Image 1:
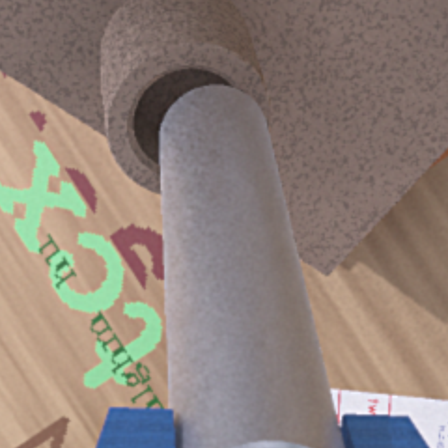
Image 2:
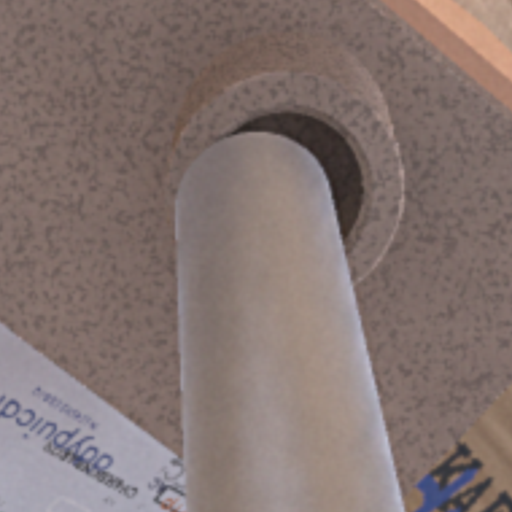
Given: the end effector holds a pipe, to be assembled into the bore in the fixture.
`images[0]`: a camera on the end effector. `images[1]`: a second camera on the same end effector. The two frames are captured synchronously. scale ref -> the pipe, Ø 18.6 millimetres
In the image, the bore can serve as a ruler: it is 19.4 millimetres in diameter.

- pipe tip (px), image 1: (213, 138)
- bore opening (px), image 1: (188, 124)
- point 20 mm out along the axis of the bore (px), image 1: (199, 179)
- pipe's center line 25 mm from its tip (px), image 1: (221, 195)
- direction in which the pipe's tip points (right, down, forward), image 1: [0.03, -0.56, 0.82]
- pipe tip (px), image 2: (253, 209)
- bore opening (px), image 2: (283, 195)
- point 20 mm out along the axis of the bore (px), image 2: (285, 238)
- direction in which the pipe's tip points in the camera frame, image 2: [0.03, -0.56, 0.82]
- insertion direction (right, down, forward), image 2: [0.09, -0.47, 0.88]
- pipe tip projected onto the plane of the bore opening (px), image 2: (253, 196)
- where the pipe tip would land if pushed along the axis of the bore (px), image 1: (209, 122)
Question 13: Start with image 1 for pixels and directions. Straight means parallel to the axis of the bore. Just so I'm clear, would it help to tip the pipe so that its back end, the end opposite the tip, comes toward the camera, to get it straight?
No
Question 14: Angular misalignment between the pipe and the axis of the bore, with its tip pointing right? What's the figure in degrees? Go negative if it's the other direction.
+1.9
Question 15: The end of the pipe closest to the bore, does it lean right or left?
It leans right.
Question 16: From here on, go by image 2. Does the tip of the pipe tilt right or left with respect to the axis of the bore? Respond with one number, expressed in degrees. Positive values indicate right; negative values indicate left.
-3.4
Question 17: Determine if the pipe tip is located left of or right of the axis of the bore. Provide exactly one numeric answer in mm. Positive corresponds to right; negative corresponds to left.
-3.7
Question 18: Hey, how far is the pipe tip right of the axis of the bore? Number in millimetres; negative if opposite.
-3.7
